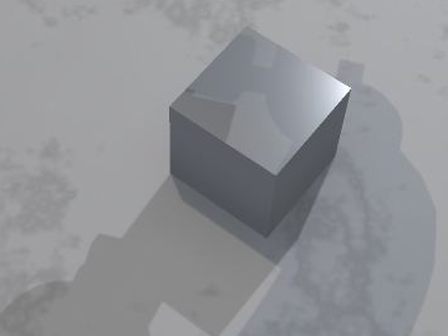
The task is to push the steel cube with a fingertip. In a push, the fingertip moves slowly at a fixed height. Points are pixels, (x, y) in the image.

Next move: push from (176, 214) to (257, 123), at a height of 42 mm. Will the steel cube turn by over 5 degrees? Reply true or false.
false
